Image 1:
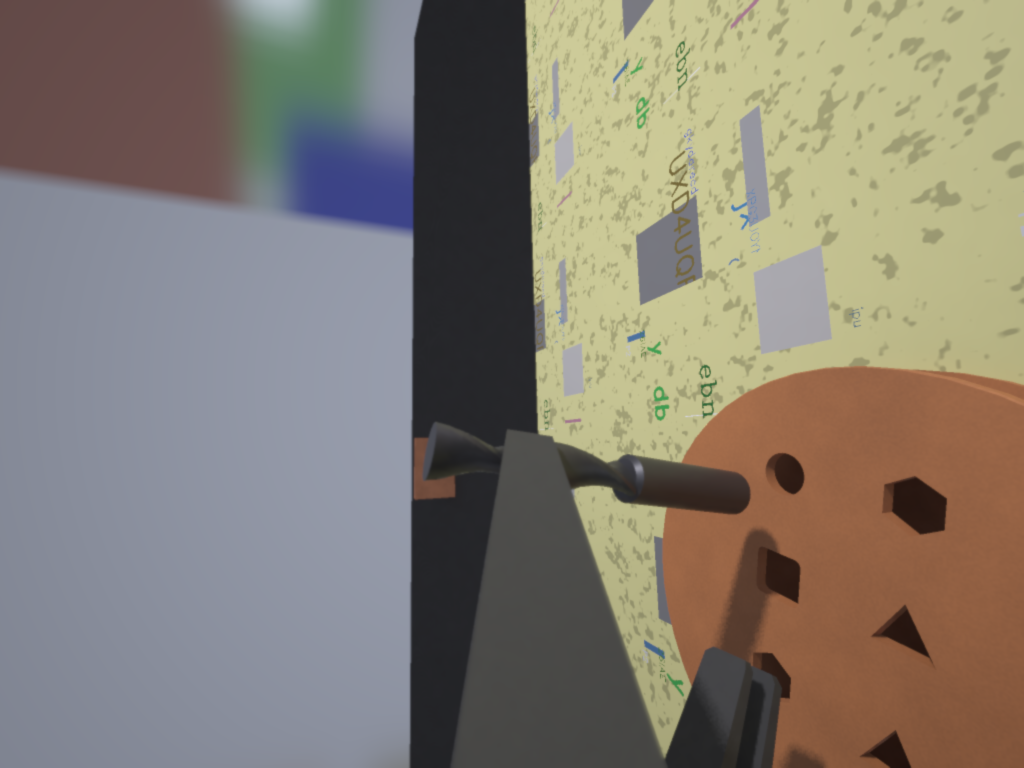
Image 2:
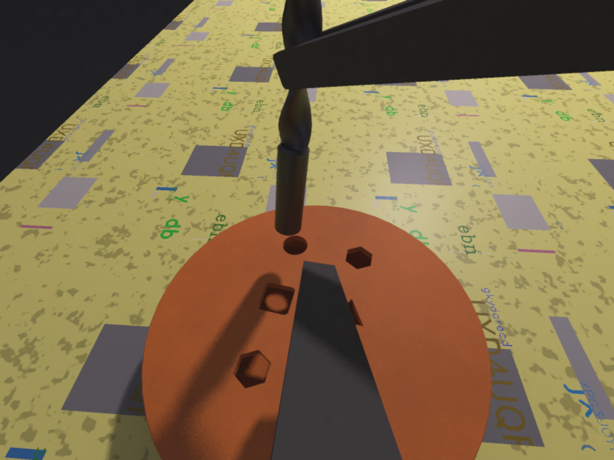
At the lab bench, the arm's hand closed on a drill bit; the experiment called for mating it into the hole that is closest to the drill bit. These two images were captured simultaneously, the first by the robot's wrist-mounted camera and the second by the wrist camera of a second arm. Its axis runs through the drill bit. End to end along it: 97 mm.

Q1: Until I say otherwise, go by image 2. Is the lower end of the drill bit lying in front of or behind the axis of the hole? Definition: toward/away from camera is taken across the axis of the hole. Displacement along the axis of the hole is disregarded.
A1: in front
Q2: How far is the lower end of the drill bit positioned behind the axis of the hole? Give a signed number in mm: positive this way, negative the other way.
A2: -5
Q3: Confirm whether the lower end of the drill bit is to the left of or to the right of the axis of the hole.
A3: left
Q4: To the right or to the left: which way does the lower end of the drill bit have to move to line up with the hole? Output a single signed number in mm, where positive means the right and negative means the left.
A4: 3
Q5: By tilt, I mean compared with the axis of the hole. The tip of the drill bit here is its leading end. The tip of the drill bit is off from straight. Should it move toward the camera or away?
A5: away
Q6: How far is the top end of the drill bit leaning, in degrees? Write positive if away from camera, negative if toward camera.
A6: +8°
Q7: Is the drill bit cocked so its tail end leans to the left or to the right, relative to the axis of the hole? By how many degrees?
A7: 6 deg right
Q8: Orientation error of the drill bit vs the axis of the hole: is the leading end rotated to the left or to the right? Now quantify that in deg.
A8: 6 deg left
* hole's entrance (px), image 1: (784, 474)
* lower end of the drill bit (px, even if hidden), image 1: (734, 493)
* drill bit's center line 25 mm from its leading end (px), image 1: (674, 484)
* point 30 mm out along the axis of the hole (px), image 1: (712, 478)
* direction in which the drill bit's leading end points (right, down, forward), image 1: [0.88, 0.19, 0.43]
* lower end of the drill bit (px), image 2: (287, 228)
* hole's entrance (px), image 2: (295, 245)
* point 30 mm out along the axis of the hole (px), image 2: (293, 205)
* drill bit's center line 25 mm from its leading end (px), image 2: (290, 185)
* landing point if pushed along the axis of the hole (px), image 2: (289, 252)
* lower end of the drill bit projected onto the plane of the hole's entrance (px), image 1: (778, 489)
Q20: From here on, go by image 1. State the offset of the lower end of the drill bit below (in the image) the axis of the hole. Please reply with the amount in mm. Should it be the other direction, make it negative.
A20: 5
